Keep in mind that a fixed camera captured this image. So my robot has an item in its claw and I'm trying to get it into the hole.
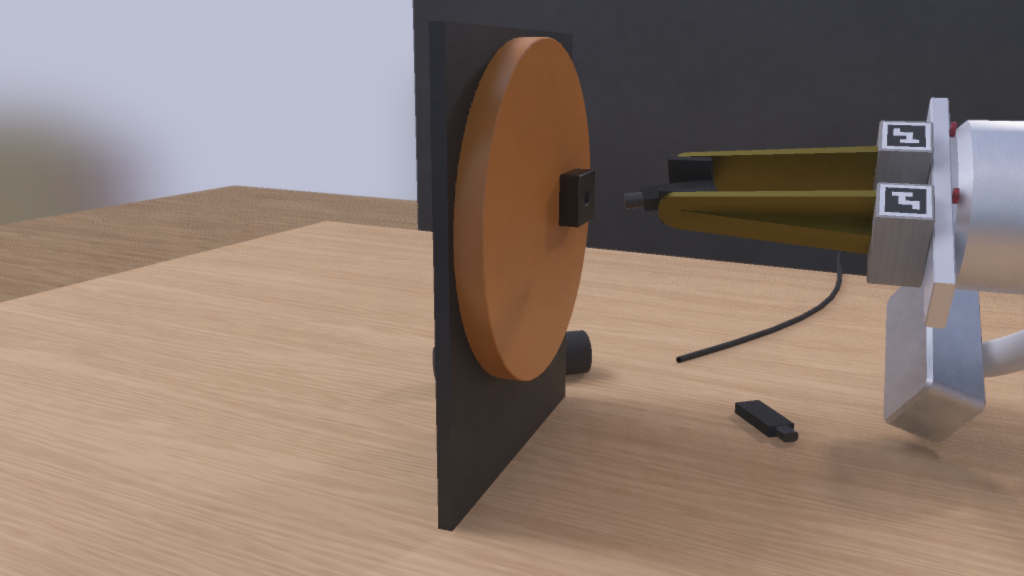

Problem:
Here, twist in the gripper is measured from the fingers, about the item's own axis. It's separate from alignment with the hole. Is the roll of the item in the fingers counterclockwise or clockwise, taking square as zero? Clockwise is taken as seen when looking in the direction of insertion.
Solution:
clockwise
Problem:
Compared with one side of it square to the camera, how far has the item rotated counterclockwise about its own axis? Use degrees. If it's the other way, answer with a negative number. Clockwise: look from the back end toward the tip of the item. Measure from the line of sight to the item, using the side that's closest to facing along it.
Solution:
+25
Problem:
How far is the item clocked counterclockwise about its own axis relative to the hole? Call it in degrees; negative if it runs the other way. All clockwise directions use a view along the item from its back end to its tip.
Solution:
+16
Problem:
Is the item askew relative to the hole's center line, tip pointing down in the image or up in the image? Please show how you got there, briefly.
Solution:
Tip at (624, 201)
30 mm back along its center line: (706, 191)
If it were straight, that would be at (707, 206)
The difference has a component of 15.3 px up in the image
At about 2.78 px/mm, that's 15.3 / 2.78 = 5.5 mm
Its back end leans asin(5.5 / 30) = 11° that way, so its tip points down in the image
Answer: down
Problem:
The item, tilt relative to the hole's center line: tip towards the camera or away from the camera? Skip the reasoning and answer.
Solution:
towards
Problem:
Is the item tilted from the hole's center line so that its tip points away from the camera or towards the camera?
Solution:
towards
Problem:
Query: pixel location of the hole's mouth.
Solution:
(587, 197)
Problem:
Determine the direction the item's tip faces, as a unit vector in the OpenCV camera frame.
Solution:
[-0.99, 0.12, 0.05]
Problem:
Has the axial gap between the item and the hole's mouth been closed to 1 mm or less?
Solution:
no
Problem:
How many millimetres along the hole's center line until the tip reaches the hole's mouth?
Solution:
14.0 mm
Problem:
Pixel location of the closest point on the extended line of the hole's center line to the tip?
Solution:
(624, 200)
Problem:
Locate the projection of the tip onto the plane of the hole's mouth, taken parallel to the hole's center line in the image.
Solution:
(587, 199)
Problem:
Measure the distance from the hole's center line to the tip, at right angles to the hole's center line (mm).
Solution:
1.3 mm
